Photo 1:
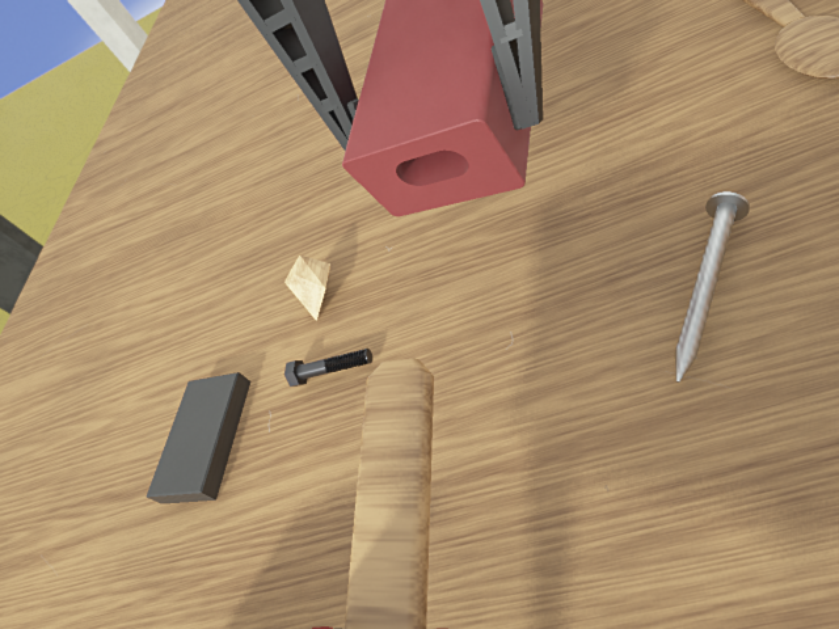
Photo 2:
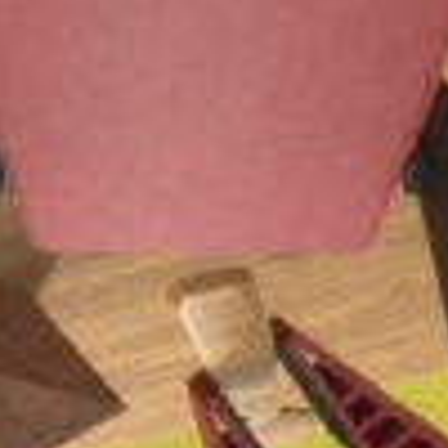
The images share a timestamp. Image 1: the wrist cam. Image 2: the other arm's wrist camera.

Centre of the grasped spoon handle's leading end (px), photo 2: (207, 281)
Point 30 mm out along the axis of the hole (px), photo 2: (209, 246)
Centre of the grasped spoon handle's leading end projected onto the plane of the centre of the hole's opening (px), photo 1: (435, 174)
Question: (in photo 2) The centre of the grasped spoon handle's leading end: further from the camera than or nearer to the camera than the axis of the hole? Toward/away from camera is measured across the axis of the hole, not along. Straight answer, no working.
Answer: Further
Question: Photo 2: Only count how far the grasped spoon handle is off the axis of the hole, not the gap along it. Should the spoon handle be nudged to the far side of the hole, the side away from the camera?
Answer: No
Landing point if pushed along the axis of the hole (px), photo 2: (209, 155)
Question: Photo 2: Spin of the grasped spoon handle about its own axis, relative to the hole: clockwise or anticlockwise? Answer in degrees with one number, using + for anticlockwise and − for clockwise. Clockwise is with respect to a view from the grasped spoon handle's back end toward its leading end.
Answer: -12
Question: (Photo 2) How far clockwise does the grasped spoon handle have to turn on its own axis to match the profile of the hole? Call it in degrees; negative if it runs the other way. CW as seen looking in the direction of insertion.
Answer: -12
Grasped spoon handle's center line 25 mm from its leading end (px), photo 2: (224, 320)
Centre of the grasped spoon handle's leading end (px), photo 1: (400, 362)
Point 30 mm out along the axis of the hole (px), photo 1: (413, 264)
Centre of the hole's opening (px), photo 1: (431, 169)
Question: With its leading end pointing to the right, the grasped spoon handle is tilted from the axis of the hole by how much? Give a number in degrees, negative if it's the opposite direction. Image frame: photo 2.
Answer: -8
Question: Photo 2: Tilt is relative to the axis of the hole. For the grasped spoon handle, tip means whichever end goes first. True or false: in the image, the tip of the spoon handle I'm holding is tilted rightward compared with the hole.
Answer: False
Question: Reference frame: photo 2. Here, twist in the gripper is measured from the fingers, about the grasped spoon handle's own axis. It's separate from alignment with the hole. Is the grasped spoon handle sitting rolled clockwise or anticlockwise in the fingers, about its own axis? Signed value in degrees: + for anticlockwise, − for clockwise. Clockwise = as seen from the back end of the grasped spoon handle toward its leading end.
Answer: 23
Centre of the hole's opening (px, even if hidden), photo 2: (210, 171)
